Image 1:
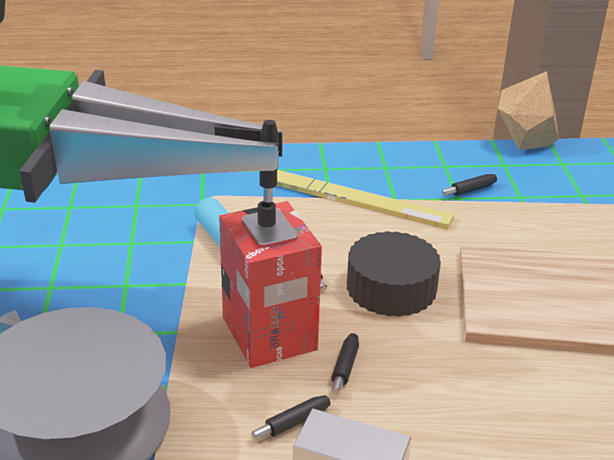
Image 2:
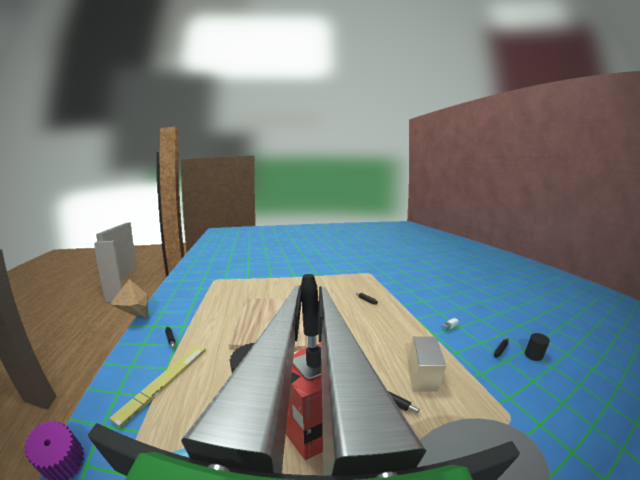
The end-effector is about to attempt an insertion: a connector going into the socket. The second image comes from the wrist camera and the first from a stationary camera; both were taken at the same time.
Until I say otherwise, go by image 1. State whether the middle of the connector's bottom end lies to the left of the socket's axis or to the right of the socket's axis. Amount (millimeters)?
right, 0.7 mm
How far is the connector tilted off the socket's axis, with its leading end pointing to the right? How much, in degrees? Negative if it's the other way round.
-1
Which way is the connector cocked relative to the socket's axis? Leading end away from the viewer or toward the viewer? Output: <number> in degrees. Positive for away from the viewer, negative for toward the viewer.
-3
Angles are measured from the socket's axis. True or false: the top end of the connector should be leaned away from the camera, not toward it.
False
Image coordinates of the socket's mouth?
(266, 204)
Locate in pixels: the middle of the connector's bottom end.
(267, 201)
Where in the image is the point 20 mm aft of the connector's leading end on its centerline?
(268, 170)
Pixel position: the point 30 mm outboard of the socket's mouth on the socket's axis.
(266, 158)
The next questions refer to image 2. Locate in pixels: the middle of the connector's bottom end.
(312, 346)
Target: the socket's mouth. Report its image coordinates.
(314, 349)
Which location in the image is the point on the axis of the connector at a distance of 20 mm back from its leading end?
(310, 320)
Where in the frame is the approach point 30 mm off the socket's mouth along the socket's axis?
(314, 309)
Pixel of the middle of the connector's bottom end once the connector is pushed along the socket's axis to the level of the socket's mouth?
(312, 348)
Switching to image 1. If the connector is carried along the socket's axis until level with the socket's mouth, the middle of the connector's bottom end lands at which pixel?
(267, 203)
